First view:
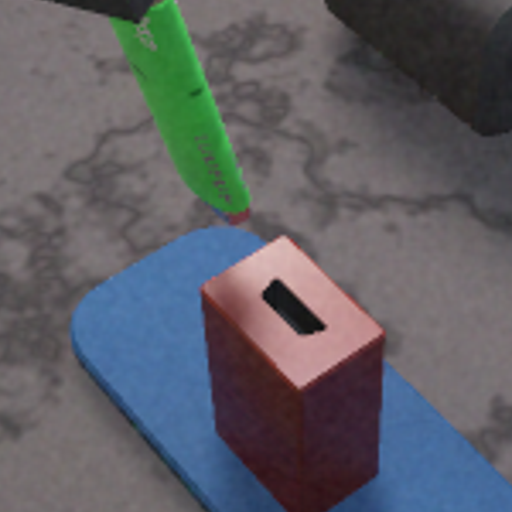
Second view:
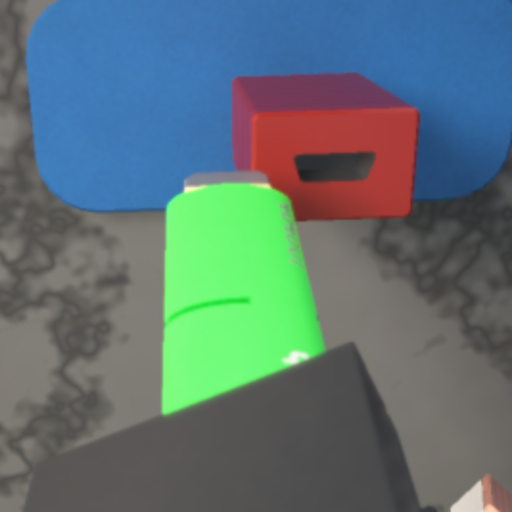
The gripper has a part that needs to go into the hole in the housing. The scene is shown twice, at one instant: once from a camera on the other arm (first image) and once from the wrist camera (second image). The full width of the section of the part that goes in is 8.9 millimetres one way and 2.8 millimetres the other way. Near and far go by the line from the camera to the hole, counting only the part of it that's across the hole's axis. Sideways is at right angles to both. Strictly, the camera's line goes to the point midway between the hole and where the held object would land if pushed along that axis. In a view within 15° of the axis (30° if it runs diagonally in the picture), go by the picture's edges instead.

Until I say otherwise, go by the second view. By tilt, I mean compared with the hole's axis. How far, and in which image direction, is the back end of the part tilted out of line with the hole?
7° to the left
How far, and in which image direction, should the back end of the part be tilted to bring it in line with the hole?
7° to the right
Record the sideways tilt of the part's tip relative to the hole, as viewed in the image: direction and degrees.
Right, 7°
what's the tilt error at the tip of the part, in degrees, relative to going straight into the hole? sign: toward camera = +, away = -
+10°
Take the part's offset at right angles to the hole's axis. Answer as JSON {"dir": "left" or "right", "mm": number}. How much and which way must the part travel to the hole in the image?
{"dir": "right", "mm": 11.2}
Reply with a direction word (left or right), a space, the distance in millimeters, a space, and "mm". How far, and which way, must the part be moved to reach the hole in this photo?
right 11.2 mm
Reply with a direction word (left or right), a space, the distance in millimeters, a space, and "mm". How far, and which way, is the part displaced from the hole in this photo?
left 11.2 mm
